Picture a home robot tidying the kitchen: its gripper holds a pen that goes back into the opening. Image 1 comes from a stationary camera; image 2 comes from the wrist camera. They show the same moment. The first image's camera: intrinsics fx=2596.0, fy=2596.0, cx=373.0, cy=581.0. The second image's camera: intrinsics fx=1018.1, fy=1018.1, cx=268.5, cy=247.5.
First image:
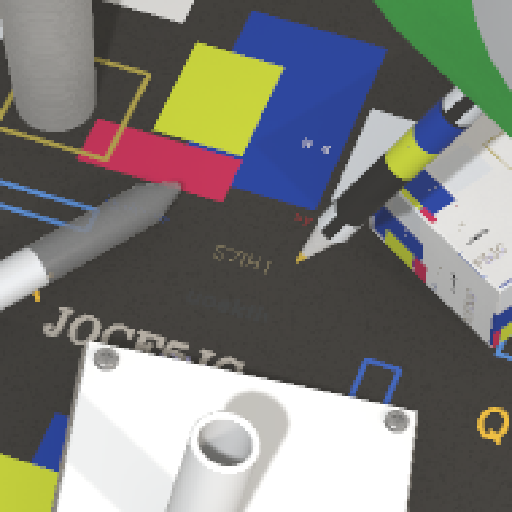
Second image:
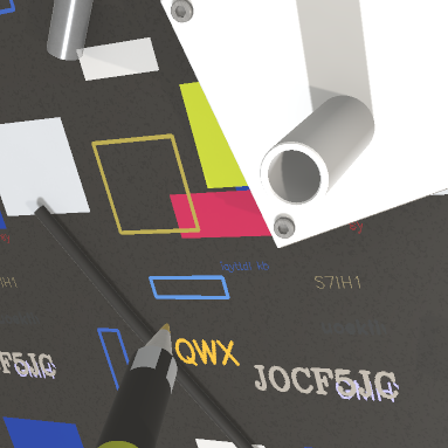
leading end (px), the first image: (297, 260)

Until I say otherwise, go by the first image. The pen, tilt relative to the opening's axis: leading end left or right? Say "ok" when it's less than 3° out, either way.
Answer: left

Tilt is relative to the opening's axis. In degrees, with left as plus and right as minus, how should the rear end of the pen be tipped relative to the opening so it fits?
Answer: +16.8°

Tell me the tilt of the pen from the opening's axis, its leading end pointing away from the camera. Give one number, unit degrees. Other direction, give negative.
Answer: 1.6

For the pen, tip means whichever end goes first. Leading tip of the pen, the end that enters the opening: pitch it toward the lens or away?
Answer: Toward the lens
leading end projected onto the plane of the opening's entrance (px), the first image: (230, 450)
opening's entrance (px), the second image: (293, 177)
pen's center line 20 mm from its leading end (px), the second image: (149, 376)
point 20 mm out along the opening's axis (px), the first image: (240, 397)

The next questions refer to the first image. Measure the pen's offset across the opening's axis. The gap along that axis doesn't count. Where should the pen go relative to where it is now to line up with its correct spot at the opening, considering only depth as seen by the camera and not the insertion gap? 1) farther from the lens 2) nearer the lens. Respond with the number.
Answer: 1

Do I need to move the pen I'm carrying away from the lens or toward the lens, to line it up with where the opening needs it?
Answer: I need to move it away from the lens.
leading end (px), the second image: (166, 325)

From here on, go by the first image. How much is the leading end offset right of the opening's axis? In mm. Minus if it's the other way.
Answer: 1.9
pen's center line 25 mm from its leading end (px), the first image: (352, 209)
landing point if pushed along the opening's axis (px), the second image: (302, 183)
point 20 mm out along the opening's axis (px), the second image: (266, 203)
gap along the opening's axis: 80.6 mm
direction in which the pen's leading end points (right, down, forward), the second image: [0.04, -0.32, 0.95]
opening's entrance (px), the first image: (225, 441)

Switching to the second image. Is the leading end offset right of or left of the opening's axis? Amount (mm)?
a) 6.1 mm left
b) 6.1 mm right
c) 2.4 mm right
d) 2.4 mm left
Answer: c

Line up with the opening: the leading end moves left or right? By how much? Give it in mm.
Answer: 2.4 mm left
